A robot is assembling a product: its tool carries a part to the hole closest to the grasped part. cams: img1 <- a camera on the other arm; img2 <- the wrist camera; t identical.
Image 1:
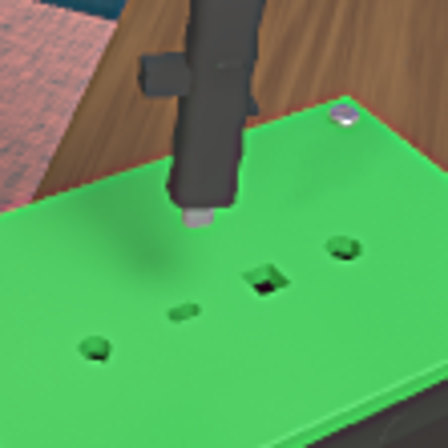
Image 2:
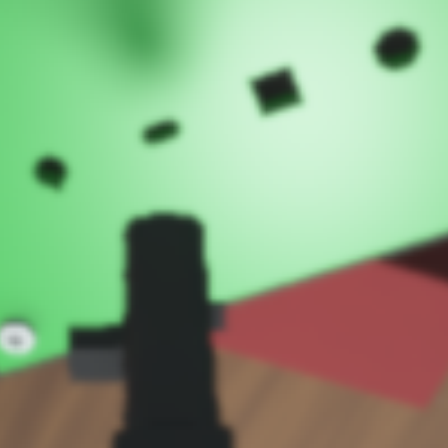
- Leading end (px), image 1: (197, 222)
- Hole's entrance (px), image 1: (183, 312)
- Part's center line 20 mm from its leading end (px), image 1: (213, 99)
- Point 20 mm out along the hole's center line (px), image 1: (193, 200)
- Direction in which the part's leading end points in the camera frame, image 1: [-0.09, 0.85, 0.51]
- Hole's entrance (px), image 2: (160, 132)
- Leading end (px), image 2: (163, 217)
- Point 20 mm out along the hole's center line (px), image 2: (158, 223)
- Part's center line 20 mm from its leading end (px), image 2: (167, 324)
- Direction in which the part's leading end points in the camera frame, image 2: [-0.02, -0.65, 0.76]
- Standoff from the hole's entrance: 0.0170 m
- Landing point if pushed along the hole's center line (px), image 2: (164, 140)
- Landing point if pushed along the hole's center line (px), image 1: (188, 317)
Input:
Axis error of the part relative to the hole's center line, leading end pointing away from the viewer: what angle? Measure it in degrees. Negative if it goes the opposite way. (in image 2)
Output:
1
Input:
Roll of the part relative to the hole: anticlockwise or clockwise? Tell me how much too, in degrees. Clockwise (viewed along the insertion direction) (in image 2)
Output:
Hard to tell from this view: probably between 28 degrees clockwise and 4 degrees anticlockwise. I'd look again from closer, or from another side.
